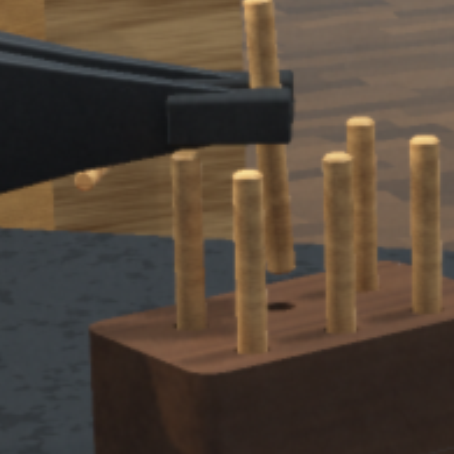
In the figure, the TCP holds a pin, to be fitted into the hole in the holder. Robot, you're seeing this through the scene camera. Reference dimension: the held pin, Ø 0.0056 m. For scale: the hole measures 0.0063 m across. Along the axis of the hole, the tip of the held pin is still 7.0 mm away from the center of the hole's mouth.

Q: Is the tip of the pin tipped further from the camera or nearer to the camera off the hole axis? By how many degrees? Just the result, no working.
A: 0 degrees

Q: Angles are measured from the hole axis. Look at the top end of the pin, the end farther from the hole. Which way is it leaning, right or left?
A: Left

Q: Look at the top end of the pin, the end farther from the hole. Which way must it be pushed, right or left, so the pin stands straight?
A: Right

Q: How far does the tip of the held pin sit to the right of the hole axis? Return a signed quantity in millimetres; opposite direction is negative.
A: 1

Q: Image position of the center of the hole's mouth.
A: [279, 305]

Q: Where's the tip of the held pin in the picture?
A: [281, 271]

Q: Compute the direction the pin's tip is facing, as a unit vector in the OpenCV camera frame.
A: [0.08, 0.96, 0.27]

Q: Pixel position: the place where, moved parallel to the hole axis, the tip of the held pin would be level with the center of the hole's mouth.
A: [282, 305]
